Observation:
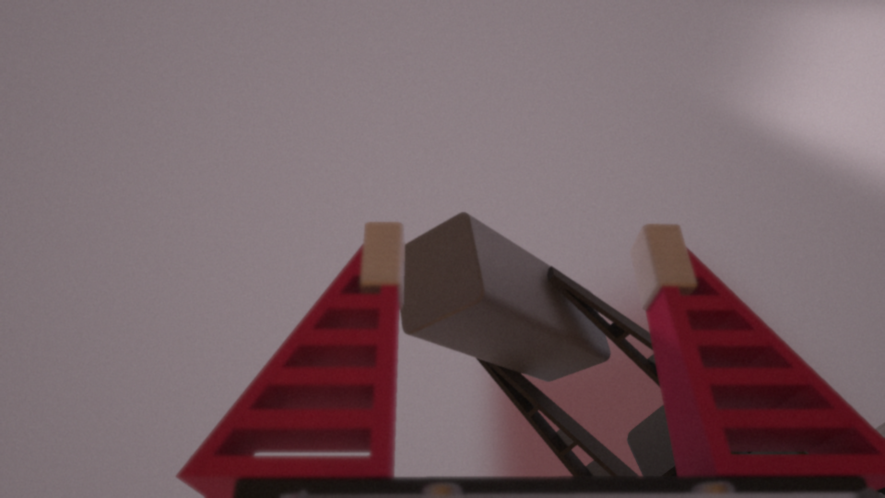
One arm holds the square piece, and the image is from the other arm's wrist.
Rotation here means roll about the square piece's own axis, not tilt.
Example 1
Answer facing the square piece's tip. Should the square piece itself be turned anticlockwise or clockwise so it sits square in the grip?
anticlockwise

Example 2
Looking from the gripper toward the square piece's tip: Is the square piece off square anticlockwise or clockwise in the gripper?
anticlockwise

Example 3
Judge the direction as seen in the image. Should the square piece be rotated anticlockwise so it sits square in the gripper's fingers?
yes

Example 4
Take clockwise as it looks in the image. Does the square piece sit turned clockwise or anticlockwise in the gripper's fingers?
clockwise

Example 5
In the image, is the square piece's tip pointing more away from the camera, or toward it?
toward
